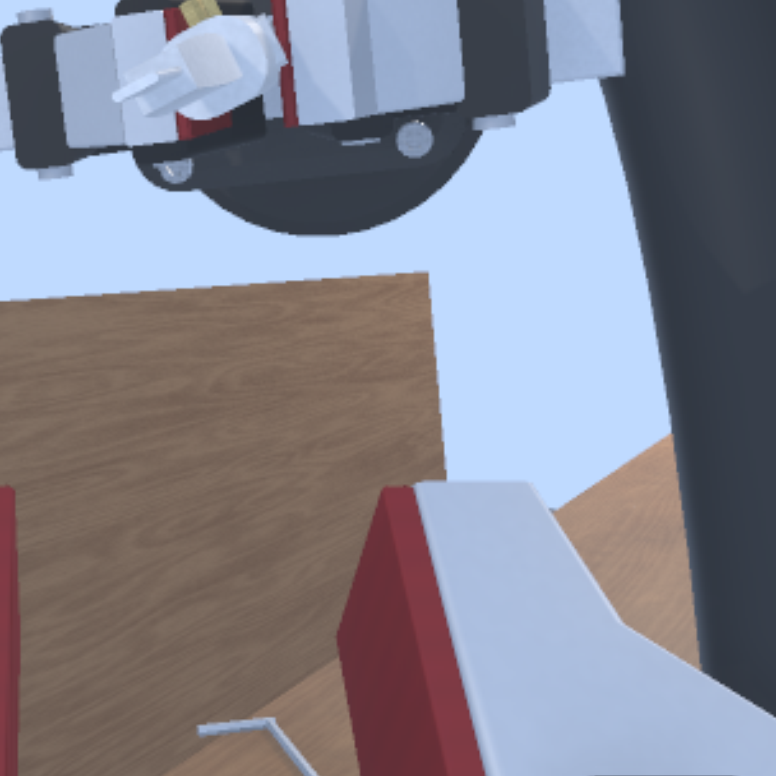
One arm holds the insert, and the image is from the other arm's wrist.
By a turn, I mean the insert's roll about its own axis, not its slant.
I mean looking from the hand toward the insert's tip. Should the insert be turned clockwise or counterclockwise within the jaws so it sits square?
counterclockwise

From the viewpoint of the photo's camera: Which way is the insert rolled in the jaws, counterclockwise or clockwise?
counterclockwise

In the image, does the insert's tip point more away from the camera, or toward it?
toward

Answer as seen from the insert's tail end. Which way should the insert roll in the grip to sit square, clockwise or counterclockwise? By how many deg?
20° counterclockwise

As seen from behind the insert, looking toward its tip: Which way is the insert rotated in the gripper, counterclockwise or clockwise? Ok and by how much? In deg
20° clockwise
